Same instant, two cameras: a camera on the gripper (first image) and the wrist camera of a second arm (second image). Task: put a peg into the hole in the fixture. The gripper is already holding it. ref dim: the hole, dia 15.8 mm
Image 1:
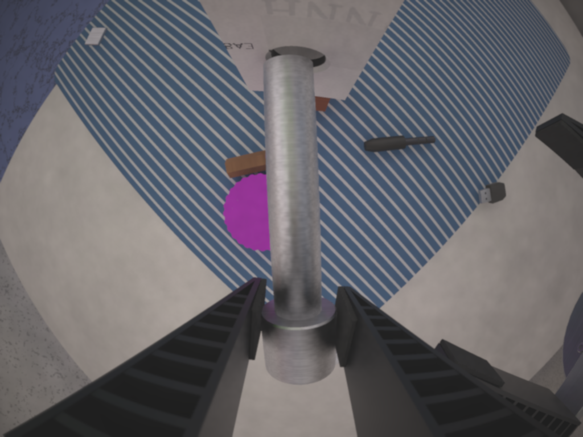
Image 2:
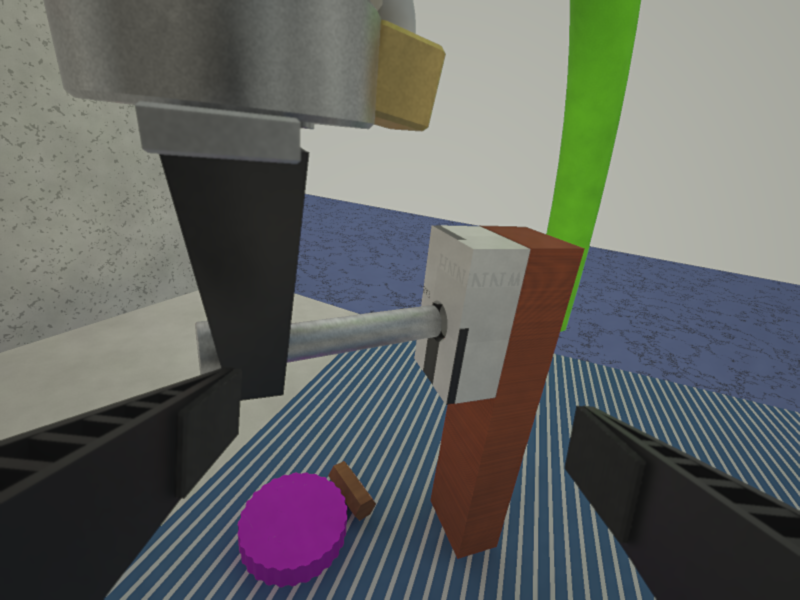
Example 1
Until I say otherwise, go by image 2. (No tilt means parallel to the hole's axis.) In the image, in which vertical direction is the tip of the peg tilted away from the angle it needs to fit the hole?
Up
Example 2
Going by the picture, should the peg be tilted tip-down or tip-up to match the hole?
tip-down
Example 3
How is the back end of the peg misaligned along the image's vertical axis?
Tilted down
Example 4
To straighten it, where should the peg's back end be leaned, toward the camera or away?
It should be leaned away from the camera.
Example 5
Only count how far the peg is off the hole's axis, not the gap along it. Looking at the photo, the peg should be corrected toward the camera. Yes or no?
Yes
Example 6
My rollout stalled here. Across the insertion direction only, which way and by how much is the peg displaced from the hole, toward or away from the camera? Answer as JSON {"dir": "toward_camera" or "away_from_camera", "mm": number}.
{"dir": "away_from_camera", "mm": 2.9}
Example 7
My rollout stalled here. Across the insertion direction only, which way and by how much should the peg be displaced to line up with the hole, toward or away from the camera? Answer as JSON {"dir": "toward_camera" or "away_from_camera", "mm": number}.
{"dir": "toward_camera", "mm": 2.9}
